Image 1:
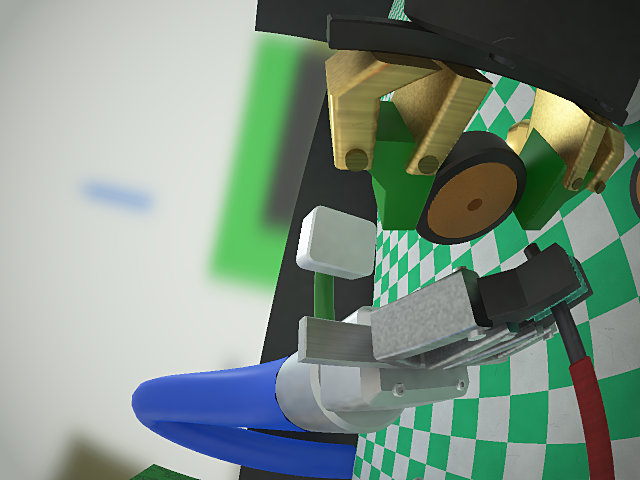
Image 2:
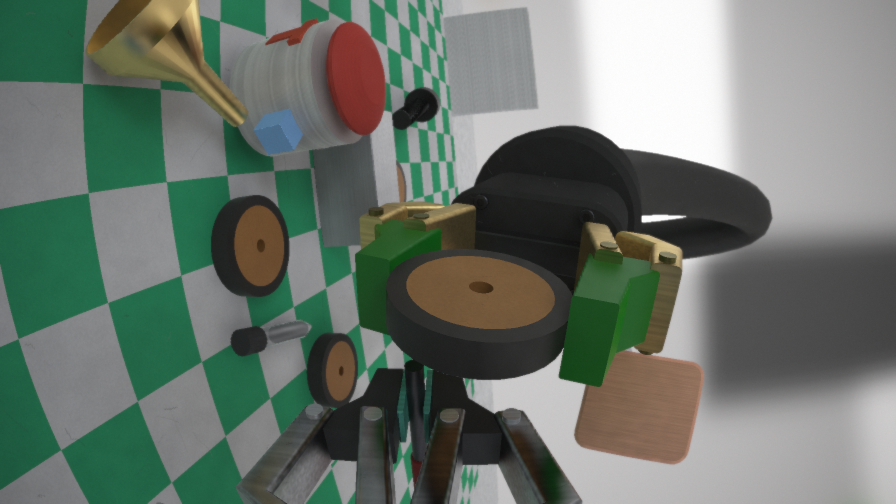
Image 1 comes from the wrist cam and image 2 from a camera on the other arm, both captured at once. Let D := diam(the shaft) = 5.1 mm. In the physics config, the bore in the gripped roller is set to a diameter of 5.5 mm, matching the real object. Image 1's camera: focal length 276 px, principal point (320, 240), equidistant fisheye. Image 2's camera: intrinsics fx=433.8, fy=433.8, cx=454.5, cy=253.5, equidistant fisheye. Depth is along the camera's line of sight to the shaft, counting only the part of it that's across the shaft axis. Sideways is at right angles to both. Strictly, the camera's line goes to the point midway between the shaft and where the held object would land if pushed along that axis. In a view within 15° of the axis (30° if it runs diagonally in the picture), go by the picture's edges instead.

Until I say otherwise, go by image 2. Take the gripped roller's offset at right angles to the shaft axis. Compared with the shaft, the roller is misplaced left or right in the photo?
Right
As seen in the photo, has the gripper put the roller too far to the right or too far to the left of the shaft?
It has put it too far to the right.
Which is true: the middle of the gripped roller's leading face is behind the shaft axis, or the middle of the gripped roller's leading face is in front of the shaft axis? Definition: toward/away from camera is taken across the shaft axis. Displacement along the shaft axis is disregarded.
In front
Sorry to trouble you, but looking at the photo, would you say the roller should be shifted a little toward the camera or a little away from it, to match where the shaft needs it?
away
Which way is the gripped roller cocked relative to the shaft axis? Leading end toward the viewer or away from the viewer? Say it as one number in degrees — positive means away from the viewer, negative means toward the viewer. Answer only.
0
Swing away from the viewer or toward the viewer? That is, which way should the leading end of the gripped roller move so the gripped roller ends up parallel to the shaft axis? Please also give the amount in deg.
0°
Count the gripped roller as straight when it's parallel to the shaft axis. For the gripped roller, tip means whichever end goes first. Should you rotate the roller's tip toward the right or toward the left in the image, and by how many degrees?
Toward the right, 5°
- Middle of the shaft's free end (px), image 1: (530, 248)
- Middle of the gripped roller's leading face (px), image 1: (475, 204)
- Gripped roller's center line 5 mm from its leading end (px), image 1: (468, 193)
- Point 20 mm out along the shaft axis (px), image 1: (503, 203)
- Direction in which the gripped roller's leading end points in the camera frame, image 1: [0.10, 0.77, -0.62]
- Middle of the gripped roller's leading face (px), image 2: (476, 323)
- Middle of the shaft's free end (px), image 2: (413, 365)
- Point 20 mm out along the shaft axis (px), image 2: (409, 299)
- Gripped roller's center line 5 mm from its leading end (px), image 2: (478, 305)
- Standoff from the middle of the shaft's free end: 15.9 mm
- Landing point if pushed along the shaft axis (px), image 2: (474, 376)
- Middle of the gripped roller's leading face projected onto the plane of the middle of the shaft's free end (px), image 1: (496, 244)
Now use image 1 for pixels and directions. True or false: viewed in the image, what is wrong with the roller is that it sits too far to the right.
False
